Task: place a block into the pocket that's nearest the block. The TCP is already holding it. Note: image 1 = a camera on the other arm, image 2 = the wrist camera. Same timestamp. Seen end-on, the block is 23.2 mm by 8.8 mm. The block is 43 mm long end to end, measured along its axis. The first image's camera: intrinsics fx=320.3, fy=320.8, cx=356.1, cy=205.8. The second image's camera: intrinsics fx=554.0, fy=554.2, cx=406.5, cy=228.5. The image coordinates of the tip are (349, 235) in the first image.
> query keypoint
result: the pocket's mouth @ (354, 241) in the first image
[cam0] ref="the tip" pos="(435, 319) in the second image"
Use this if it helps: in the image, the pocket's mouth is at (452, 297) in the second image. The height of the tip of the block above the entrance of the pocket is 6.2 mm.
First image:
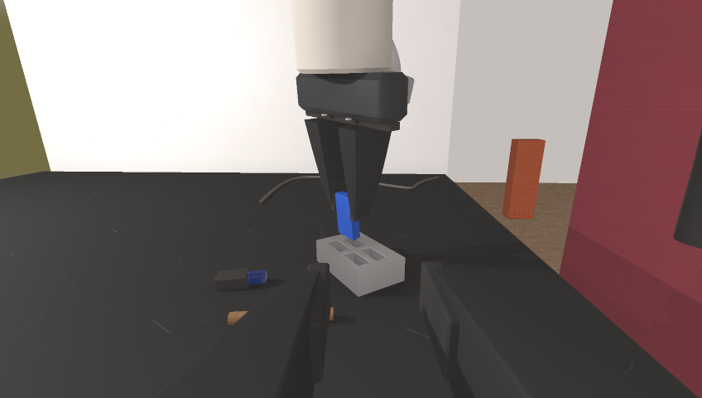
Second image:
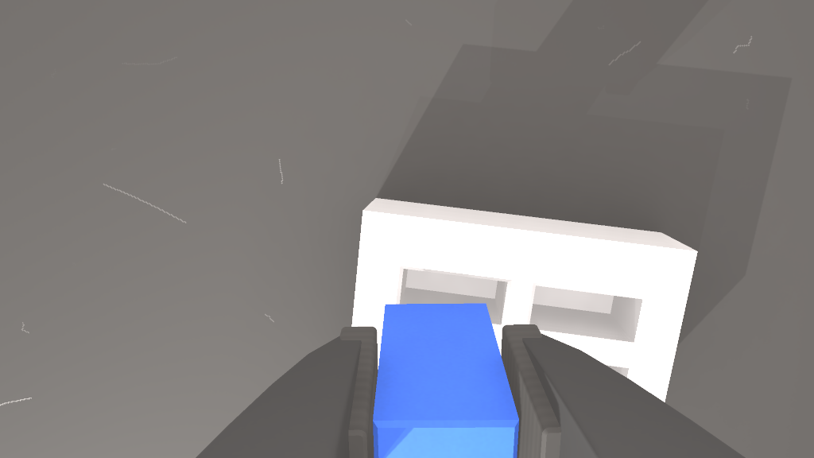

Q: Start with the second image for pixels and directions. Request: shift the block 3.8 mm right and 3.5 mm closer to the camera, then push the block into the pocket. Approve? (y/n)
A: No. Swing the block's tail end 4° left and 7° closer to the camera, pivoting on its tip. Turn it 7° clockwise, as seen from its tail end. Then make that move, and guide it straight in.
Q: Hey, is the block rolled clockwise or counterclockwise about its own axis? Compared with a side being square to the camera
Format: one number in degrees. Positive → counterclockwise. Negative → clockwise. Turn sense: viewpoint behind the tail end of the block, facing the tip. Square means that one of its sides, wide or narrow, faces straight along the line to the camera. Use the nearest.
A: -4
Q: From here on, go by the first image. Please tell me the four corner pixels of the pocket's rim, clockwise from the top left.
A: (343, 238), (352, 236), (366, 244), (356, 247)
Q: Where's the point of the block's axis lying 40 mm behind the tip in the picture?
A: (346, 197)
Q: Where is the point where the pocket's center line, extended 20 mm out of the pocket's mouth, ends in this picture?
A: (354, 222)
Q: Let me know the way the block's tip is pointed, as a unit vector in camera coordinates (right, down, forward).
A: [0.06, 0.91, 0.41]
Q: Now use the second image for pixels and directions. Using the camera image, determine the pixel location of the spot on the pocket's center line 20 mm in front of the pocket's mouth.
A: (452, 327)
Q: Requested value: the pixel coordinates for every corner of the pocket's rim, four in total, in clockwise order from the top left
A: (403, 269), (507, 282), (501, 326), (398, 312)
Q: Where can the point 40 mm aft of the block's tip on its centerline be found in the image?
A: (444, 432)
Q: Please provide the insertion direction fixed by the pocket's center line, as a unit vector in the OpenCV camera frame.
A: [0.08, -0.19, 0.98]
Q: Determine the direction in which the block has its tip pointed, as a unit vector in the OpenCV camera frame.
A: [0.01, -0.31, 0.95]
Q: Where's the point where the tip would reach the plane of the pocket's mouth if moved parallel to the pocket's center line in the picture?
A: (436, 310)
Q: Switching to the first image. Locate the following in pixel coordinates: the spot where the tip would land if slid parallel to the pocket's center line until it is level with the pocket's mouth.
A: (349, 241)
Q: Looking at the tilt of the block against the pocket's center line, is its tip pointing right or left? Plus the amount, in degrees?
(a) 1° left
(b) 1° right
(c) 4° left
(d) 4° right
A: d
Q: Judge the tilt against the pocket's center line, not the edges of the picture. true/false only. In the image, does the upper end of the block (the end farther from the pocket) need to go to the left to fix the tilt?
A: false
